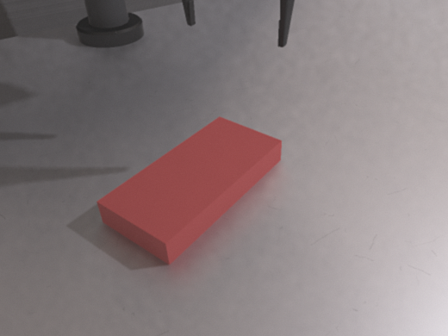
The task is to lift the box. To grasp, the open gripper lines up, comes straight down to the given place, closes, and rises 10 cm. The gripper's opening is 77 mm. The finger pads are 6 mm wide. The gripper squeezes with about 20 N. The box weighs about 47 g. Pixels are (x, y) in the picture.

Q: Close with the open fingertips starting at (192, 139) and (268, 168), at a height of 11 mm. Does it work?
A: Yes.
